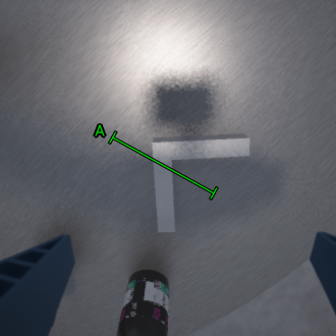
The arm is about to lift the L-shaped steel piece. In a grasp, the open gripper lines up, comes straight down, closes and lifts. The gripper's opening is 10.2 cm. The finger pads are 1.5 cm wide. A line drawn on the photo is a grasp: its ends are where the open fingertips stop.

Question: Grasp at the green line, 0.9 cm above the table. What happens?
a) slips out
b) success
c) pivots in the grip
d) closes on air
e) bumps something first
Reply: b
